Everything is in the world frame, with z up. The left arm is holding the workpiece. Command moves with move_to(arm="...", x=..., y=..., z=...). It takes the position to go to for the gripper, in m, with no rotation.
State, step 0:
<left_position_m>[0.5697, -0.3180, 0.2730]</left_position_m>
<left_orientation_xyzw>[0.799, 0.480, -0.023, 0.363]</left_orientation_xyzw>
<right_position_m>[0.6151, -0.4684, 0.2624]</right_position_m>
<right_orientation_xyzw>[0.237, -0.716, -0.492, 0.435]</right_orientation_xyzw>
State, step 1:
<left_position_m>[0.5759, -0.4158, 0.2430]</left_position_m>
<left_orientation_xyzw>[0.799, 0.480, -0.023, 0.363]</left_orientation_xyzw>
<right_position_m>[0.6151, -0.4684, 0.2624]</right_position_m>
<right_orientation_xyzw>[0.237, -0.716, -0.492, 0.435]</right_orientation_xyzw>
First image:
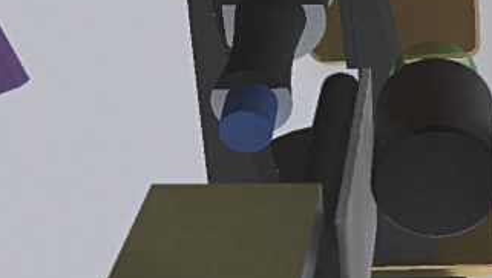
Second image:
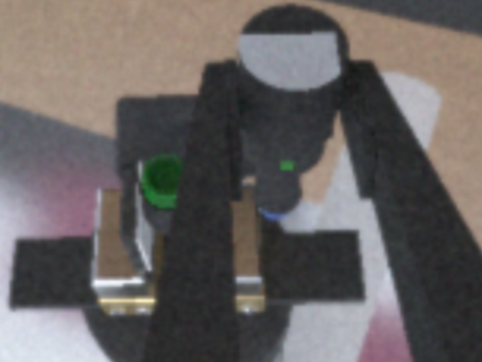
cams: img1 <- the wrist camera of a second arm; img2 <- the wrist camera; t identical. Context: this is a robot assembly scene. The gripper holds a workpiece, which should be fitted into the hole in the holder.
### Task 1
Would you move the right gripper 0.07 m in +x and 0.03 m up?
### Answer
move_to(arm="right", x=0.6851, y=-0.4684, z=0.2924)
